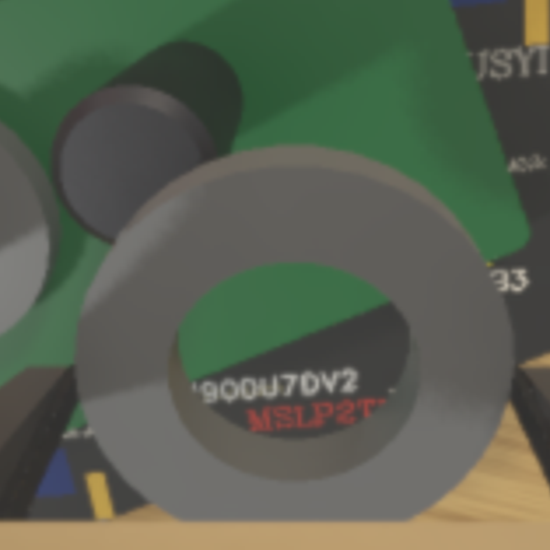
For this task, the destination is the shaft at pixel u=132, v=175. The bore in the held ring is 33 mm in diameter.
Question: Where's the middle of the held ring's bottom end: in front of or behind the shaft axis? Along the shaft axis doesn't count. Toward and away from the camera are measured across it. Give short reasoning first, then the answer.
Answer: Leading end at (294, 342), shaft at (132, 175)
Gap along the axis ≈ 8.5 mm
Pushed straight on, it lands at (294, 316)
Its miss has a component of 95.8 px away from the viewer
Scale that way ≈ 6.35 px/mm
Offset = 95.8 / 6.35 = 15.1 mm
Answer: Behind
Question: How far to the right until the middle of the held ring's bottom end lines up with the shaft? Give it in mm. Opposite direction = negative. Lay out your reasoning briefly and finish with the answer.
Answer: Leading end at (294, 342), shaft at (132, 175)
Gap along the axis ≈ 8.5 mm
Pushed straight on, it lands at (294, 316)
Its miss has a component of 191.1 px to the right
Scale that way ≈ 6.86 px/mm
Offset = 191.1 / 6.86 = 27.9 mm
Answer: -27.9
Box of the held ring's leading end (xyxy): [94, 145, 495, 502]
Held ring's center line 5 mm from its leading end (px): (294, 360)
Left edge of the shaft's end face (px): (61, 156)
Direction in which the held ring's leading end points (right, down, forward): [0.00, -0.40, 0.91]
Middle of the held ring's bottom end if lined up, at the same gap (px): (120, 193)
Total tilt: 0°
